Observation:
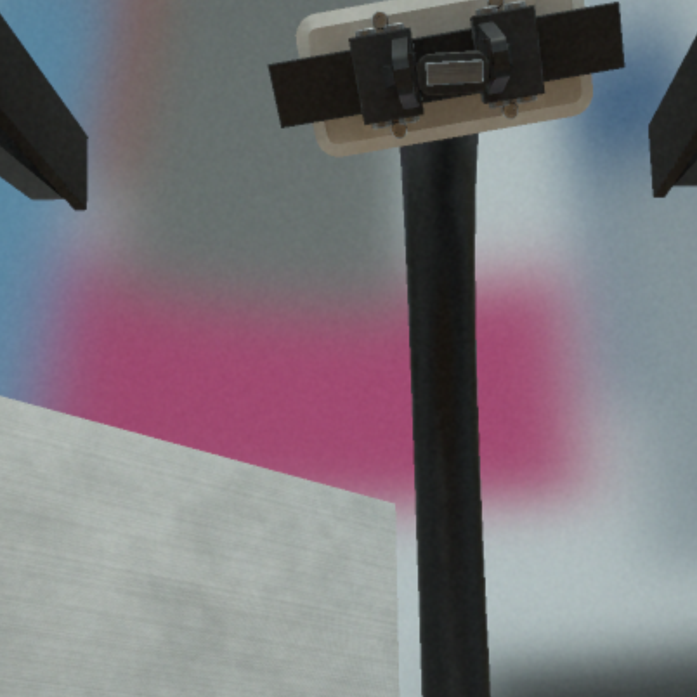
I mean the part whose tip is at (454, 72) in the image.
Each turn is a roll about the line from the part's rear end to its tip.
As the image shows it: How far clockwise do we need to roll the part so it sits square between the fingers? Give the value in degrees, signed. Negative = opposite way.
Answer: -6

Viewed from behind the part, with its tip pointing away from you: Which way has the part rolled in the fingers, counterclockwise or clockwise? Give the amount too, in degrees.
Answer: 6° counterclockwise

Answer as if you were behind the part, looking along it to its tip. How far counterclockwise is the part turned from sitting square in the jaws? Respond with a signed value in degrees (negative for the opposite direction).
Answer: 6
